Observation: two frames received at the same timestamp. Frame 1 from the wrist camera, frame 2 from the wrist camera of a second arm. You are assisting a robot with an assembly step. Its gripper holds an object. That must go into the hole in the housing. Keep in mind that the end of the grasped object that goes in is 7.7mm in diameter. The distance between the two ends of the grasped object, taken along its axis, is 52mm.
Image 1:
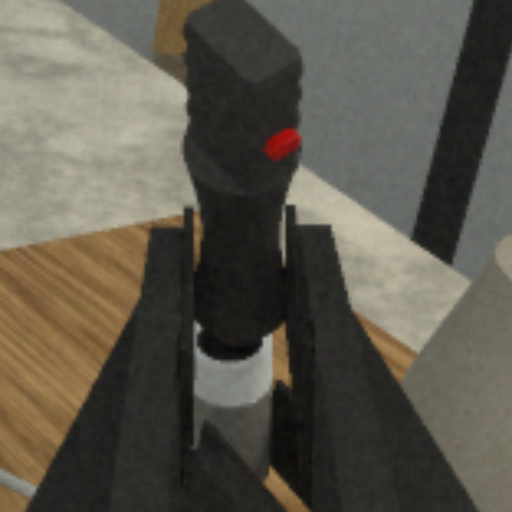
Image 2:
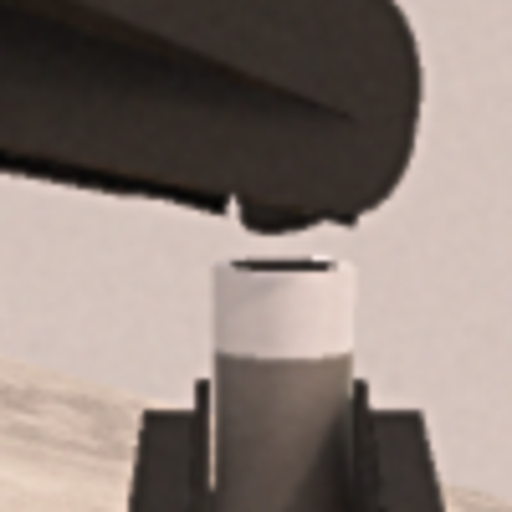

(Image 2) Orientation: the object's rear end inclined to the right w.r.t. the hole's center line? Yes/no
No
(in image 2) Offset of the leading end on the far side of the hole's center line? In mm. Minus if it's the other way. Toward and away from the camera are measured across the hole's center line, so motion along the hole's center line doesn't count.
-2
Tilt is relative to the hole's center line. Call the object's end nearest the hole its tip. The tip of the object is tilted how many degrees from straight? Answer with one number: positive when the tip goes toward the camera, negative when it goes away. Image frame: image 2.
-14°
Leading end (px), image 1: (240, 322)
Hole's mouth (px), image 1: (229, 339)
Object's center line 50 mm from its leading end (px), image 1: (242, 49)
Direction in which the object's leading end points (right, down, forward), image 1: [0.01, 0.58, 0.82]
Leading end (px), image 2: (288, 217)
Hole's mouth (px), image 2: (284, 265)
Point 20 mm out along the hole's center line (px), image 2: (288, 8)
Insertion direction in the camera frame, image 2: [-0.01, 0.98, 0.21]
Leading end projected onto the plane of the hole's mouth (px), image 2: (288, 267)
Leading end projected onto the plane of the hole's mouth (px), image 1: (240, 345)
